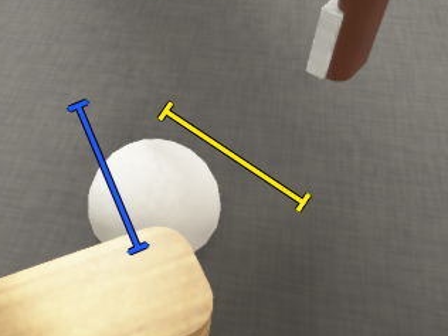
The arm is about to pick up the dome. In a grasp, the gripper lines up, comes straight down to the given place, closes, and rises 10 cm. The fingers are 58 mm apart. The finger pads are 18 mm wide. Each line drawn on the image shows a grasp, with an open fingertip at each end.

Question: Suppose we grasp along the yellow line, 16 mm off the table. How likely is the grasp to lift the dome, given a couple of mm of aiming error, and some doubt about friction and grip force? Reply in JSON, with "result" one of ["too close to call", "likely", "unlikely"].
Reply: {"result": "unlikely"}
